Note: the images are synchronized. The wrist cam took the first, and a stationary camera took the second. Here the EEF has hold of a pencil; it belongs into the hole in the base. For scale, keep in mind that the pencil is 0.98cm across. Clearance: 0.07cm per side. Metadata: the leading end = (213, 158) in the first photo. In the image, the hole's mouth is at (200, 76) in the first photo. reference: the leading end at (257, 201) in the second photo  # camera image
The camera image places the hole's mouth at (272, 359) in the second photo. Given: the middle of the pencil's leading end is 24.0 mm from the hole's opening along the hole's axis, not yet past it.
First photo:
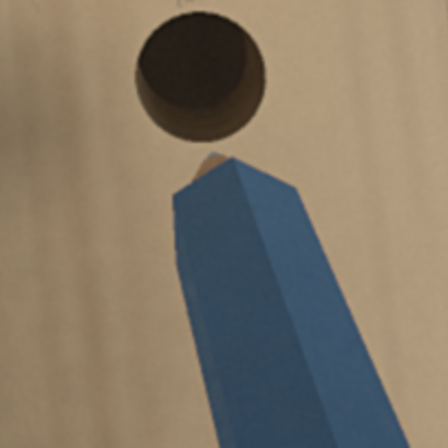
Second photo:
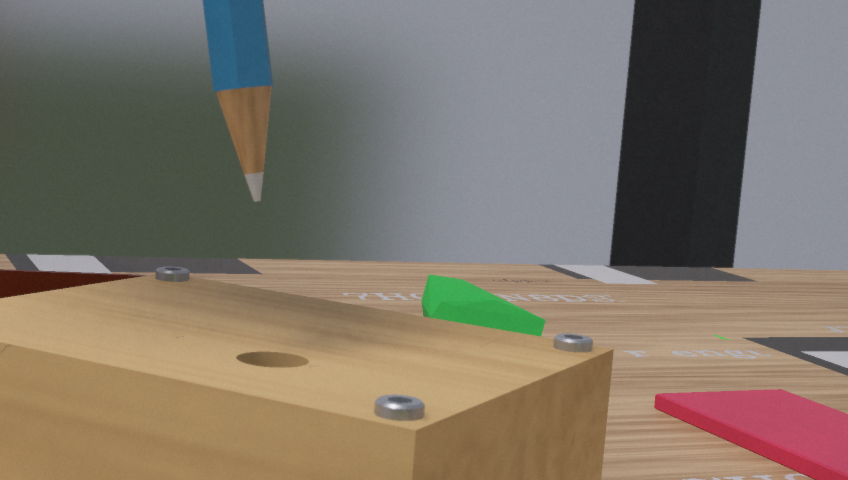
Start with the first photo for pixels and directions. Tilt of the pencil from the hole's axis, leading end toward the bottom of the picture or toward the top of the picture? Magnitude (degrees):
Up, 11°
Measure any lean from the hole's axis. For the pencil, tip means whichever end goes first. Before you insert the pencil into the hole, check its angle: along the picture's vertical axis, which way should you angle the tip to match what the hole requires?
Down
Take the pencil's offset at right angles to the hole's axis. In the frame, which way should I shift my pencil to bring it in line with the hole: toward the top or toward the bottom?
top
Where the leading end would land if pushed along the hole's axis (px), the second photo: (247, 354)
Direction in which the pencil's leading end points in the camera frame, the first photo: [0.01, -0.07, 1.00]
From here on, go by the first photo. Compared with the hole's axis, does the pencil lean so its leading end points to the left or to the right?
Left
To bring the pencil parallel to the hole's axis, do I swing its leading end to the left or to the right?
Right
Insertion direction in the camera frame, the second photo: [-0.08, 0.99, 0.13]
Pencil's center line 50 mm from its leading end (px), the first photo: (295, 406)
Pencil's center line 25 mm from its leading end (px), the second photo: (237, 37)
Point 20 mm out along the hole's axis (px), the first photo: (205, 91)
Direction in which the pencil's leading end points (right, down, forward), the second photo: [0.11, 0.99, 0.08]
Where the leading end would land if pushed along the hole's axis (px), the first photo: (206, 133)
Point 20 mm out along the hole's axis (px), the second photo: (281, 230)
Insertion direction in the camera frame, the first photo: [0.08, 0.12, 0.99]
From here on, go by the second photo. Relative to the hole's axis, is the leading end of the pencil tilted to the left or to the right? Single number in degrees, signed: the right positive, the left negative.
10
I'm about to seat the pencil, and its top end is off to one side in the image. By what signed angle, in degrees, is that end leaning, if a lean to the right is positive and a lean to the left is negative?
-10°
